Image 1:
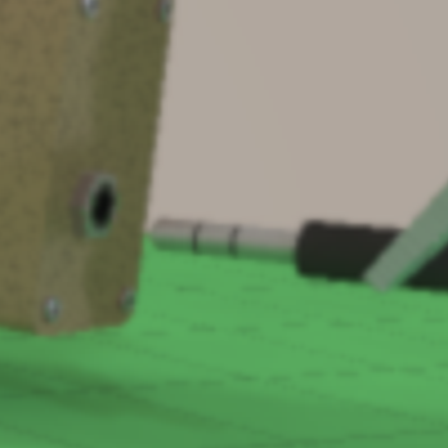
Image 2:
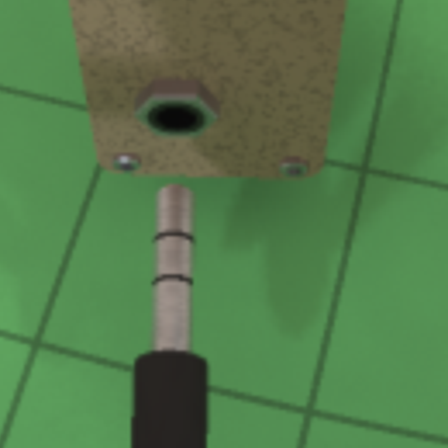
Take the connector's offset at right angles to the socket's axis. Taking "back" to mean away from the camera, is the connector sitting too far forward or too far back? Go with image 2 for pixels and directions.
too far back
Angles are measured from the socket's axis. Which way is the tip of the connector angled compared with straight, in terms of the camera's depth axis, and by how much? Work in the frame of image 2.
Away from the camera, 3°
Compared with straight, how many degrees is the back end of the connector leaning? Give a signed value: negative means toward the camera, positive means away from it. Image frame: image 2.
-3°
